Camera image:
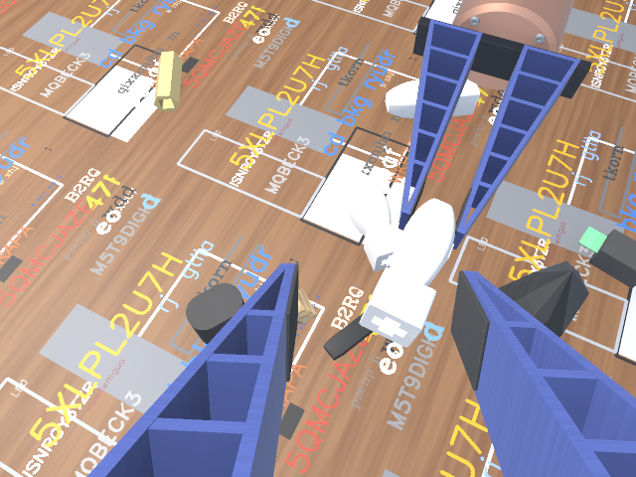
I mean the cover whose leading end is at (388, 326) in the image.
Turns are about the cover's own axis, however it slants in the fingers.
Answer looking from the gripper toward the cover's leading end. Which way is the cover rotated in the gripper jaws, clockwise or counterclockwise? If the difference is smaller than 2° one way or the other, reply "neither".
Counterclockwise
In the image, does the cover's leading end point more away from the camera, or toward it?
Toward
